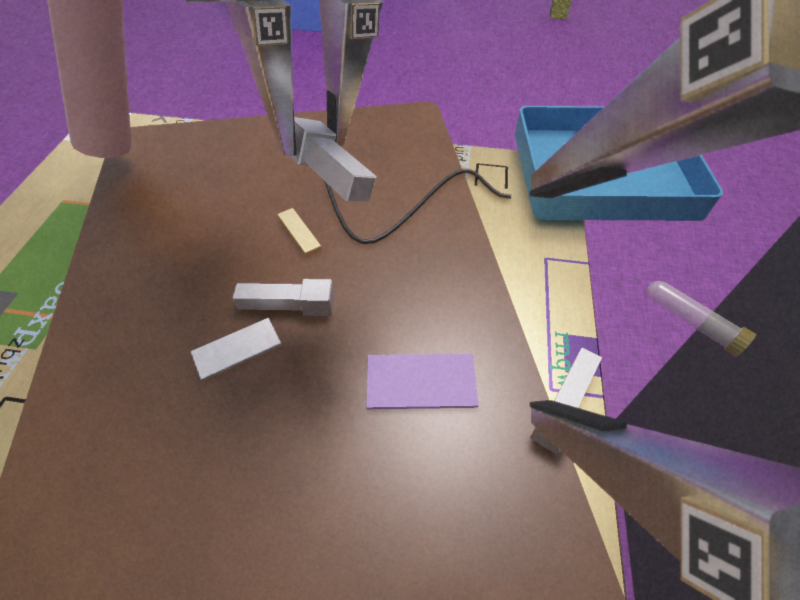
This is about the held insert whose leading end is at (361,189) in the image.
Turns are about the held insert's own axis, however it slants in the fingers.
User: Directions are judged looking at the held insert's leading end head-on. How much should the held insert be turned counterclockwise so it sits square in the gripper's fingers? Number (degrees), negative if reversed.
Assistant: 16
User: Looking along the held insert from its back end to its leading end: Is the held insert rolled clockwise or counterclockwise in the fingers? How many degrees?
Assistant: counterclockwise, 16 deg
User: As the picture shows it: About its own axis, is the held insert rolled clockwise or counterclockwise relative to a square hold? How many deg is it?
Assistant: clockwise, 16 deg
